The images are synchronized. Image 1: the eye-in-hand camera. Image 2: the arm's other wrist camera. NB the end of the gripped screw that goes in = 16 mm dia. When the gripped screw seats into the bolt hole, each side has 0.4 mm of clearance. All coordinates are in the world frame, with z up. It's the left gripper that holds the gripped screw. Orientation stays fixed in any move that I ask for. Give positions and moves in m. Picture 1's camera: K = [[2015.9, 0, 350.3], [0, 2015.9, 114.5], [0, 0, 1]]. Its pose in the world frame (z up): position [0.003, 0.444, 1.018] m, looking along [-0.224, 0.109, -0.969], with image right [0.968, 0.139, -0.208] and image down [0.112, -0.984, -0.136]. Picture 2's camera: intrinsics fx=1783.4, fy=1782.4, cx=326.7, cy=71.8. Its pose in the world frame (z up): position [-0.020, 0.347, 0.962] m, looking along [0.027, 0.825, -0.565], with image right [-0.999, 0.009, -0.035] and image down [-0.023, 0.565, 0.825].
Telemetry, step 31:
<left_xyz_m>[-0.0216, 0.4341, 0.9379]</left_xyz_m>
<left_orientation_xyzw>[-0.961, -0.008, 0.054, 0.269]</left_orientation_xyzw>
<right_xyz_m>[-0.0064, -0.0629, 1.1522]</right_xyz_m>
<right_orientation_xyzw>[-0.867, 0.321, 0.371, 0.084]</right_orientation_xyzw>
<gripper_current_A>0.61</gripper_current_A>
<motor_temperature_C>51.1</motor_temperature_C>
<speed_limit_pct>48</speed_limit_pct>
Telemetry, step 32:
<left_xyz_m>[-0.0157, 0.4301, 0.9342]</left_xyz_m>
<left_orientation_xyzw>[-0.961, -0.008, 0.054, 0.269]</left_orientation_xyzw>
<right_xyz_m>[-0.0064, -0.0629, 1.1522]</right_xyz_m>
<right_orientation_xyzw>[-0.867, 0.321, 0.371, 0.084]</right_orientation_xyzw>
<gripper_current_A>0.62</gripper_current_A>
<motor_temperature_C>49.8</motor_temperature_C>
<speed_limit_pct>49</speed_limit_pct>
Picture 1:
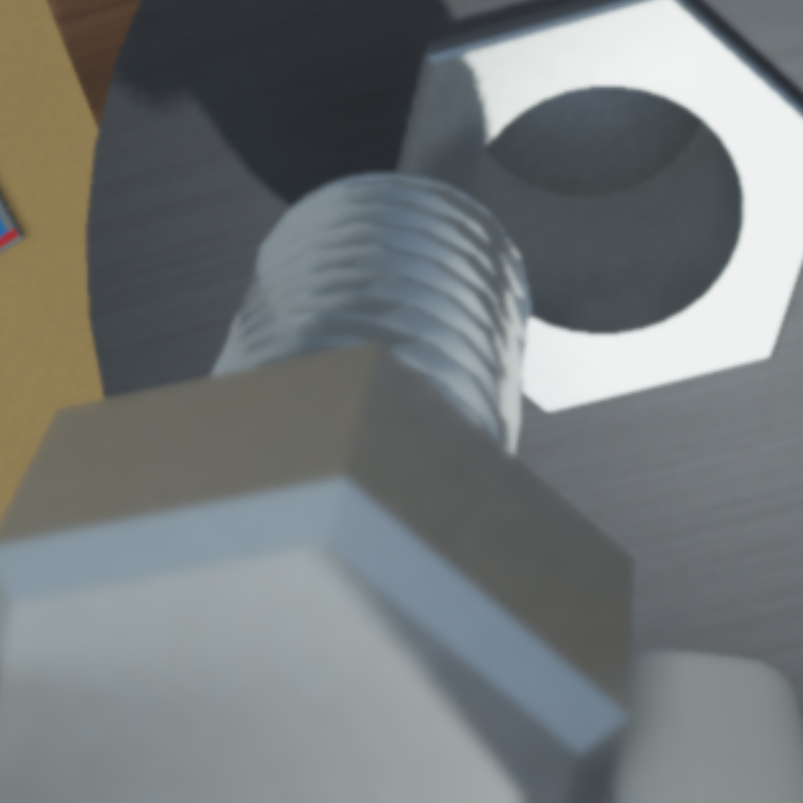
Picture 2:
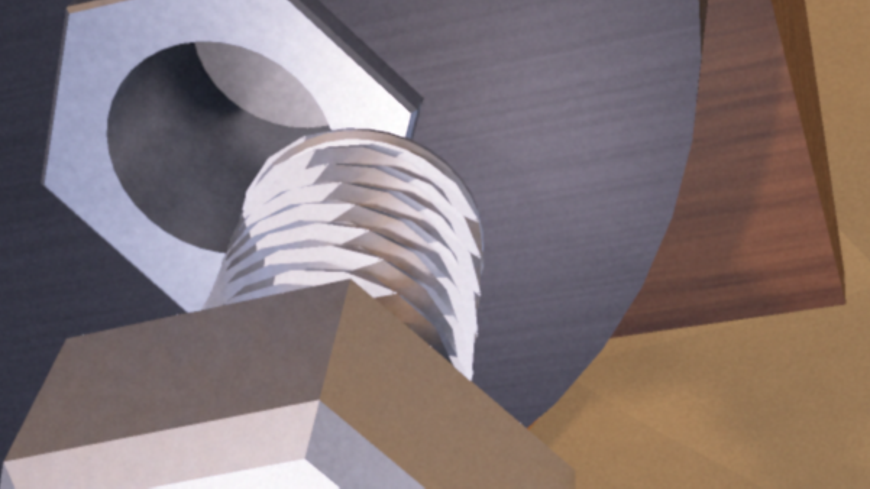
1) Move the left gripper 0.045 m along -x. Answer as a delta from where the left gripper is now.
[-0.0450, 0.0000, 0.0000]
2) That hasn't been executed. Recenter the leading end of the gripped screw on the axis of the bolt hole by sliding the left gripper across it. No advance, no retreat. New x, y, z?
[-0.0035, 0.4320, 0.9324]
